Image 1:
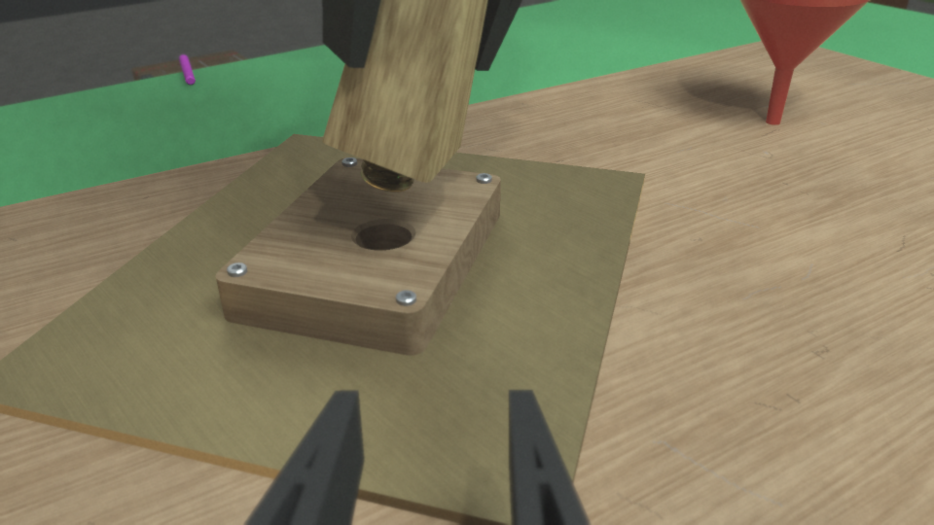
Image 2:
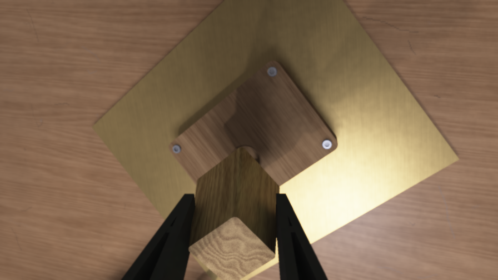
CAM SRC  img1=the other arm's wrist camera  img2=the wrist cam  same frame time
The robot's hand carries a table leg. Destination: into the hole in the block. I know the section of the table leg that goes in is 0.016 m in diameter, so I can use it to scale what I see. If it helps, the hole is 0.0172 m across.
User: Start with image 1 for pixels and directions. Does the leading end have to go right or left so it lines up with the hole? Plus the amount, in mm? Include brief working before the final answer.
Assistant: Leading end at (386, 178), hole at (383, 234)
Gap along the axis ≈ 19.0 mm
Pushed straight in, it lands at (390, 235)
Its miss has a component of 6.6 px right
Scale that way ≈ 3.3 px/mm
Offset = 6.6 / 3.3 = 2.0 mm
=> 2.0 mm left
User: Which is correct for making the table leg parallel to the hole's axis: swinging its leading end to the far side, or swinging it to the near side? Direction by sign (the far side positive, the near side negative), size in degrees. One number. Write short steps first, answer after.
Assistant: If it were straight, the table leg would be seen about 65° from end-on
It's seen about 62° from end-on
Its tail end leans 65 - 62 = 3° to the near side, so its leading end points to the far side
=> -3
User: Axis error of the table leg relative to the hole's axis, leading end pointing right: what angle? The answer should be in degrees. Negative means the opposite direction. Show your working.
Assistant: Leading end at (386, 178)
50 mm back along its center line: (426, 10)
If it were straight, that would be at (374, 2)
The difference has a component of 51.2 px right
At about 3.9 px/mm, that's 51.2 / 3.9 = 13.1 mm
Its tail end leans asin(13.1 / 50) = 15° that way, so its leading end points left
=> -15
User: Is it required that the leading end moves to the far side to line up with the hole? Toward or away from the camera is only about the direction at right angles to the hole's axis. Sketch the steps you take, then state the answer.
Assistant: Image 1: leading end at (386, 178), hole at (383, 234)
Image 2: leading end at (239, 173), hole at (245, 160)
Let g be the gap along the axis, d the offset away from image 1's camera, and s the offset to the right in image 1
s ≈ 2.0 mm
In image 1 it looks 16.0 mm out along the axis: 0.87 g + 0.49 d = 16.0
In image 2 it looks 7.8 mm out along the axis: 0.36 g - 0.91 d - 0.17 s = 7.8
Solving: g = 19.2 mm, d = -1.4 mm
=> Yes
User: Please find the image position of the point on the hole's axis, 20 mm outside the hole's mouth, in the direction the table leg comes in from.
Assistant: (379, 174)
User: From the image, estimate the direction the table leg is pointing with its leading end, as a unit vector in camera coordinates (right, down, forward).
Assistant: [-0.26, 0.81, 0.53]
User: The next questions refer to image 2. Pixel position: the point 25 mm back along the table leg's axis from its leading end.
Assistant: (237, 199)
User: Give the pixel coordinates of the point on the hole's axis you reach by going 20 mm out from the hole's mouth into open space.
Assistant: (236, 170)
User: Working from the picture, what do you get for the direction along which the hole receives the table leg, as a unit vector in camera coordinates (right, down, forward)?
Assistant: [0.23, -0.22, 0.95]
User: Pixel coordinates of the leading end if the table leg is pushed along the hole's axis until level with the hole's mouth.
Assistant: (247, 163)
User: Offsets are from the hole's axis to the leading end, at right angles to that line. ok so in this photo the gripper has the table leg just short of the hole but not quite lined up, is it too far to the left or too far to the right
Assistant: too far to the right
